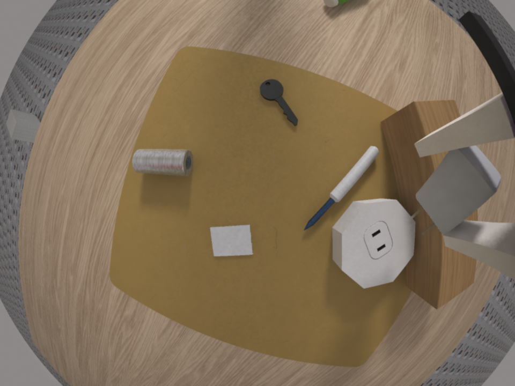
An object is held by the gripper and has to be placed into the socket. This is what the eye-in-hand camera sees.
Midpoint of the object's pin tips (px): [418, 224]
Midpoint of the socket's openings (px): [378, 240]
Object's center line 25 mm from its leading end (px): [441, 203]
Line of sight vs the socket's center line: 33.3°
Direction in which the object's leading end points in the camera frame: [0.09, 0.54, 0.83]
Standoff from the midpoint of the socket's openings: 28.3 mm
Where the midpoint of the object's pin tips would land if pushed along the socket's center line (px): [395, 218]
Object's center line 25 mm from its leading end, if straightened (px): [446, 231]
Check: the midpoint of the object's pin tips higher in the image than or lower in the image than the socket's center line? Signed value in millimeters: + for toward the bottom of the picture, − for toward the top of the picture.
-19.5
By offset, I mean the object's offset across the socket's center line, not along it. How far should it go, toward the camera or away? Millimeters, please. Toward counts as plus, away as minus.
+8.2 mm
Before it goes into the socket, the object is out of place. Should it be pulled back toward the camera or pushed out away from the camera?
Pulled back
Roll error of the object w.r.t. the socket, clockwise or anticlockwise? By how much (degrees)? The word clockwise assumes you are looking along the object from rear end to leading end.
0.0°
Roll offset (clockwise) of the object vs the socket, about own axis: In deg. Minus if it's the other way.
0.0
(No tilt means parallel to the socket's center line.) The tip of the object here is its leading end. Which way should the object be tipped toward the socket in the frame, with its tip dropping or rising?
rising
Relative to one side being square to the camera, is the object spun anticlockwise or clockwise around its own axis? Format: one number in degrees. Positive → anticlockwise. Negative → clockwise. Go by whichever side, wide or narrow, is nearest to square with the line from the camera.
1.4
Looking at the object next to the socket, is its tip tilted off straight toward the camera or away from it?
Its tip is tilted off away from the camera.
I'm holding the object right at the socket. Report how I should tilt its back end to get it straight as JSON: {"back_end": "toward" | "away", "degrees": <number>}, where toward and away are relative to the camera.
{"back_end": "away", "degrees": 14.7}
